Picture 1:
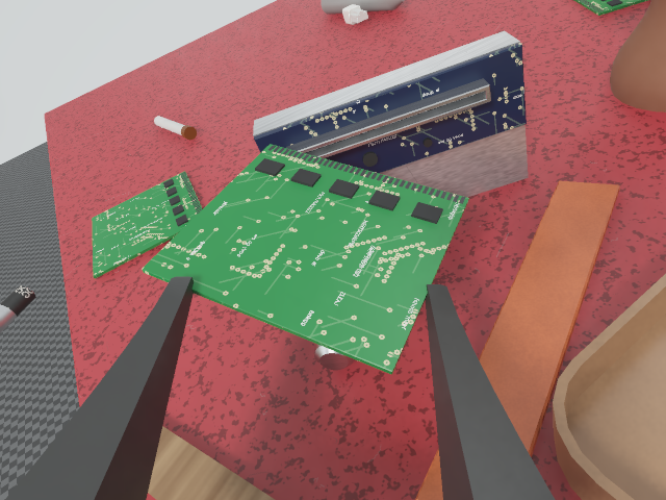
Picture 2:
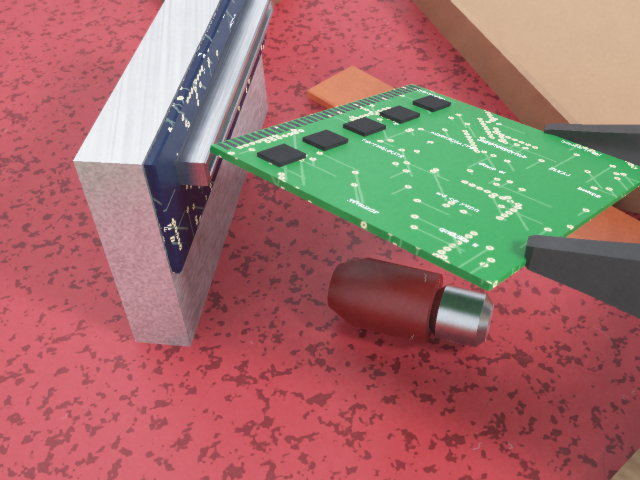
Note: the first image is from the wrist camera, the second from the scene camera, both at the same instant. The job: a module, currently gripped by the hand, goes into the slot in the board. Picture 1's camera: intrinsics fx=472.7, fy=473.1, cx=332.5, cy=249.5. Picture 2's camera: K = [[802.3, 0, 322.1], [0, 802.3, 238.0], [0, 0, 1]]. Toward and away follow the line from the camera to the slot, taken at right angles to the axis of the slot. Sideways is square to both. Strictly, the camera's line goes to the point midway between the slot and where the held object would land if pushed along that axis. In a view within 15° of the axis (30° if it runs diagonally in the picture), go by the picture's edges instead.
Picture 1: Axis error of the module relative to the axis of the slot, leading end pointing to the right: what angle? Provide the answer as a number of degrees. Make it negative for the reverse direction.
32
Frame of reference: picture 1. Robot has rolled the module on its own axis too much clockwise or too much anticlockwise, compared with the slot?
clockwise
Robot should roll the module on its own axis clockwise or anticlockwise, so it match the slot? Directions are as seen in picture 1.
anticlockwise
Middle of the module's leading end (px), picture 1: (362, 170)
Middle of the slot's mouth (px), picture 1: (387, 128)
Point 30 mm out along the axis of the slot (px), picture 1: (406, 167)
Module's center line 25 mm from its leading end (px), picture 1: (330, 214)
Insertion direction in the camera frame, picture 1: [-0.11, -0.62, 0.78]
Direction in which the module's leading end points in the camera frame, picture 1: [0.44, -0.65, 0.63]
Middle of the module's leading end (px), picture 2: (323, 113)
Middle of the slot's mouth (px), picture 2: (244, 76)
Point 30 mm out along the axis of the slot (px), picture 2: (360, 80)
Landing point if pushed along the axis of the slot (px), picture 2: (233, 109)
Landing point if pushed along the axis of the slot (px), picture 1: (353, 141)
